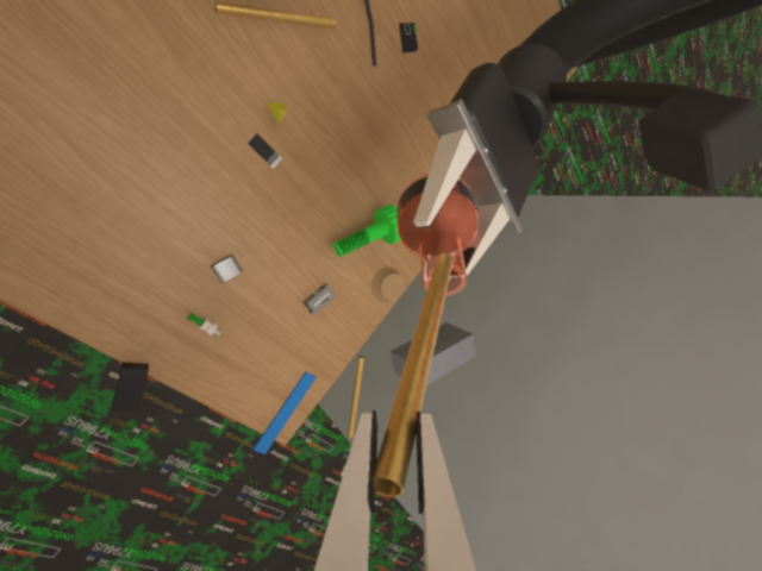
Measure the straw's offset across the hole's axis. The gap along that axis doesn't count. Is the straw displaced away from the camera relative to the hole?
No
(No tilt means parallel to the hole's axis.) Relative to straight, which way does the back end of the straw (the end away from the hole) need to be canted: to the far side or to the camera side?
Far side
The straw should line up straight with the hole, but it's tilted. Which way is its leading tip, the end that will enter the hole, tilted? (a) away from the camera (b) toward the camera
a
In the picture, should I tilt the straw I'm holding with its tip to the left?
Yes
